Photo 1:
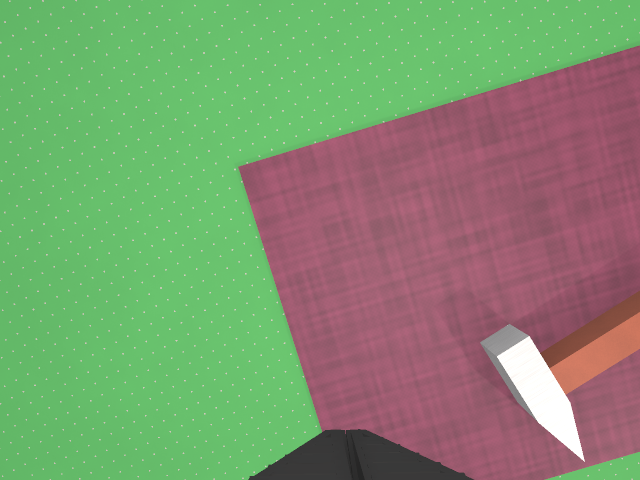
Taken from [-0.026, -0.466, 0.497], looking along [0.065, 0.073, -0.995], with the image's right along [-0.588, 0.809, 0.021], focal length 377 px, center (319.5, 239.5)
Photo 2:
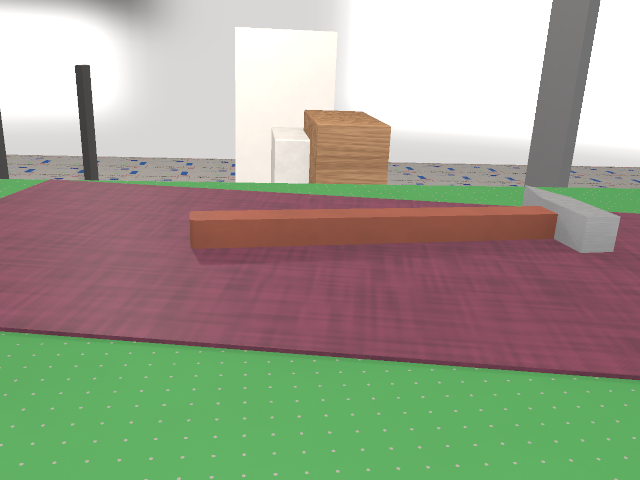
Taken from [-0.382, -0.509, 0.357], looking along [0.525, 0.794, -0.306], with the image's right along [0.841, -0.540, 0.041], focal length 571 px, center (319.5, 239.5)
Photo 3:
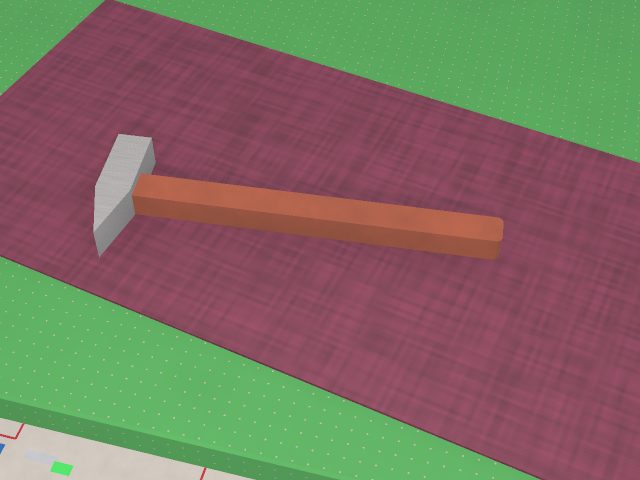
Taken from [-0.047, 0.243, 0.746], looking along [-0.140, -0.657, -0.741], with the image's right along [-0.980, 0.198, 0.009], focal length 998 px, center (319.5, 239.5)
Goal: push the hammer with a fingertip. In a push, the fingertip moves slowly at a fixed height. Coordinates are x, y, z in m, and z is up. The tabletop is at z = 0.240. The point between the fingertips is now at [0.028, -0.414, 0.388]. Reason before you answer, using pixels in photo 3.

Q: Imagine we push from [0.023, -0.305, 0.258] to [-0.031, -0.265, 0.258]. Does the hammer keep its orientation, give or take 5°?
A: Center of mass: [150, 189]
Path: [65, 154] to [146, 183]
Looking along the push, its line passes 0.001 m right of the center of mass.
That leaves almost no lever to turn it.
Answer: Yes.
